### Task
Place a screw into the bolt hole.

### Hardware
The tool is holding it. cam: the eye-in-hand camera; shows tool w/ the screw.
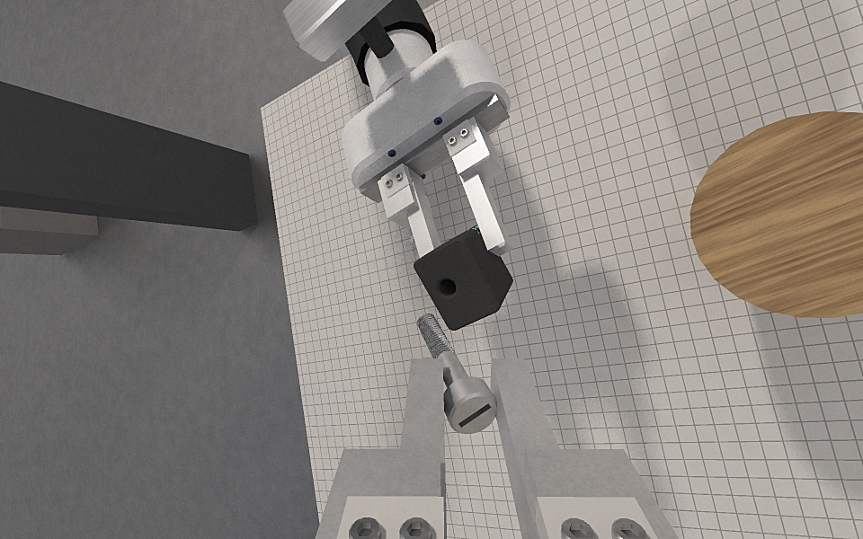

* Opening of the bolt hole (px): (446, 288)
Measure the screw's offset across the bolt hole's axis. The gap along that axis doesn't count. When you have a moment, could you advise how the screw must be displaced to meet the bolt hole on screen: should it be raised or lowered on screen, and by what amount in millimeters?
Raised, 4.6 mm
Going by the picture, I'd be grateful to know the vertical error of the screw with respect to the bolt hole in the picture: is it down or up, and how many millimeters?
Down, 4.6 mm
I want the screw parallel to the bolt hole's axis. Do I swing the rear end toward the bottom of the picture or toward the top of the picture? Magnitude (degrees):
9° up
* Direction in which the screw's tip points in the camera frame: [-0.27, -0.39, 0.88]
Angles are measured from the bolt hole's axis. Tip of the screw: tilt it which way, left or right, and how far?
34° to the right
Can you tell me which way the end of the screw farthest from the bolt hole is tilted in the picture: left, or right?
Right
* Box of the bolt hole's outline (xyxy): [438, 279, 455, 296]
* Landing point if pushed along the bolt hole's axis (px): (447, 297)
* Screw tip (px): (426, 321)
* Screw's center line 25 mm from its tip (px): (444, 356)
